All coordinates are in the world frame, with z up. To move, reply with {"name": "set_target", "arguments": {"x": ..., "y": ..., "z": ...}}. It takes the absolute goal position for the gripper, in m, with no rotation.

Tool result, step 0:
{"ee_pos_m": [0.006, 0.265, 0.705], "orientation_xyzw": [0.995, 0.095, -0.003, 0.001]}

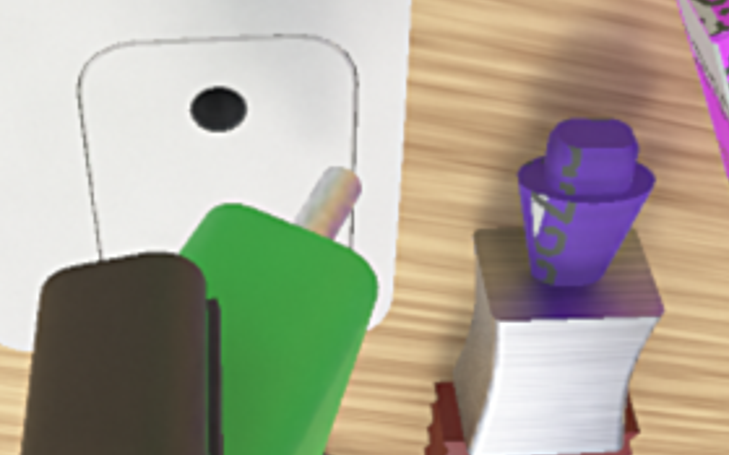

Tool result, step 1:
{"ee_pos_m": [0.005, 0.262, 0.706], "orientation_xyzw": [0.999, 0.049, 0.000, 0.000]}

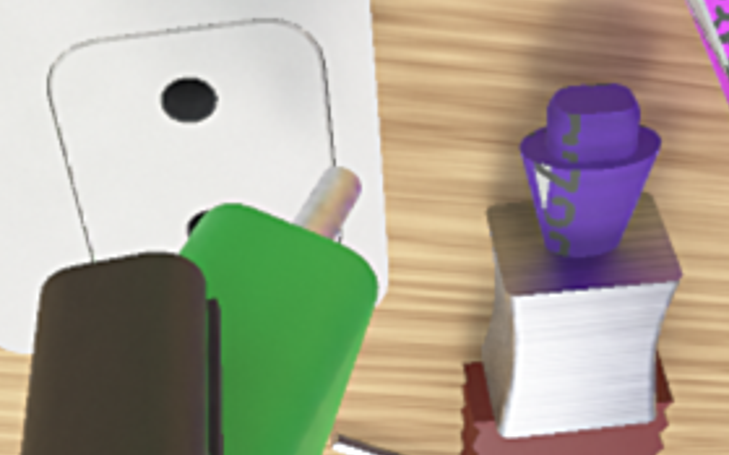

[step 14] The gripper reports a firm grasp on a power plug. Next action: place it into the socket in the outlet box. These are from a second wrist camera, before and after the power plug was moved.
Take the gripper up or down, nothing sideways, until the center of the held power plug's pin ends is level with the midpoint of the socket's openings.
{"name": "set_target", "arguments": {"x": 0.005, "y": 0.262, "z": 0.690}}
